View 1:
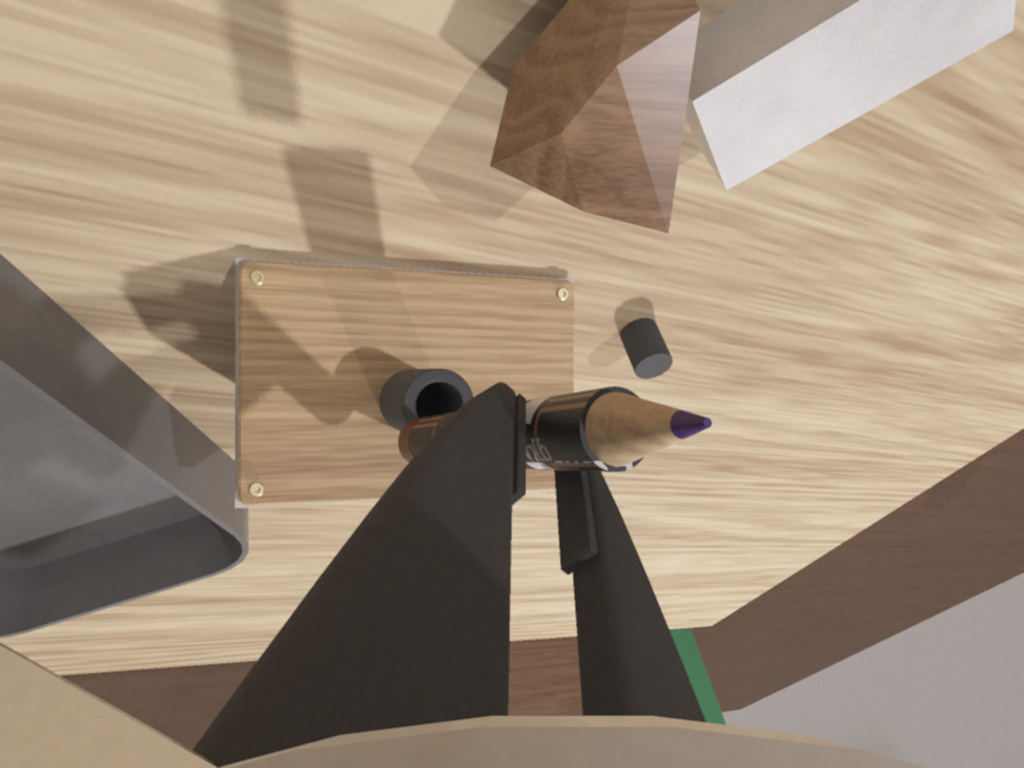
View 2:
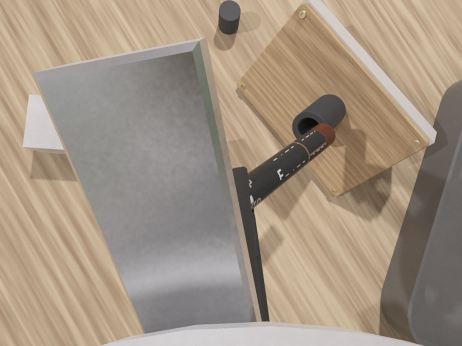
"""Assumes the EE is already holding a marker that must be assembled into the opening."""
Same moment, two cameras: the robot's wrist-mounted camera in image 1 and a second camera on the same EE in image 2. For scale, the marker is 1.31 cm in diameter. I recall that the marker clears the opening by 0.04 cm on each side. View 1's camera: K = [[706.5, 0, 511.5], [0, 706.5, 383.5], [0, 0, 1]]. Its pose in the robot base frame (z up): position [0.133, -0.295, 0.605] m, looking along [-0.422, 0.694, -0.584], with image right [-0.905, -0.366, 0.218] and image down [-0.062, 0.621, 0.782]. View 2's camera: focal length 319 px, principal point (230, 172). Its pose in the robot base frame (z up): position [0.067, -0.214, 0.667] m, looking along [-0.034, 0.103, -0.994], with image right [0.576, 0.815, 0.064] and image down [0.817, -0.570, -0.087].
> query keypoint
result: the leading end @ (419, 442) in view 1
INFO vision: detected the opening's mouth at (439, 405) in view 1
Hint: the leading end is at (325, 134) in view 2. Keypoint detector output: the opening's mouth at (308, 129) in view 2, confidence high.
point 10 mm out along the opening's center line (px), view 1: (448, 407)
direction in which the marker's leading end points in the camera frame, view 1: [-0.43, 0.09, 0.90]
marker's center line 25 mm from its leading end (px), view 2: (301, 151)
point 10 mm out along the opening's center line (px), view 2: (302, 135)
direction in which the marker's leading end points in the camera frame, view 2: [0.65, -0.43, 0.63]
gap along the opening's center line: 7.4 mm
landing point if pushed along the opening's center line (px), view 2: (329, 129)
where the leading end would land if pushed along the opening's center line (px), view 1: (413, 439)

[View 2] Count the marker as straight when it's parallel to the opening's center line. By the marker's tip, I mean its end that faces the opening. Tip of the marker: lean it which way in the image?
Left

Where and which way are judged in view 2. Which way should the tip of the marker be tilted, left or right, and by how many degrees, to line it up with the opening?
Left, 7 degrees

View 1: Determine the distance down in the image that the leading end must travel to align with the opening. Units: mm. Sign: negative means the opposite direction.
-9.6

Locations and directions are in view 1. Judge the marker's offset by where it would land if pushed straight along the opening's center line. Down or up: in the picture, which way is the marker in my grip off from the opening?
down
